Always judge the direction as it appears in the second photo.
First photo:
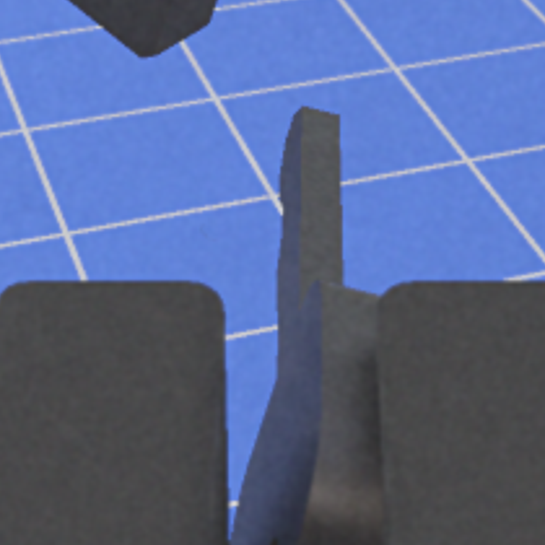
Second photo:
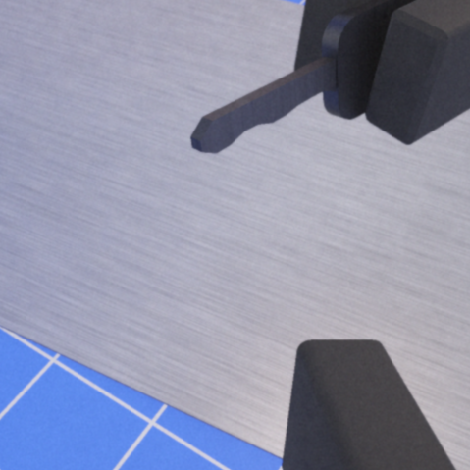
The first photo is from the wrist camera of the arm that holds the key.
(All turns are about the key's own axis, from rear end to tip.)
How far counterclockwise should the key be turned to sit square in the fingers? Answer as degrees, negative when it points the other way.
-16
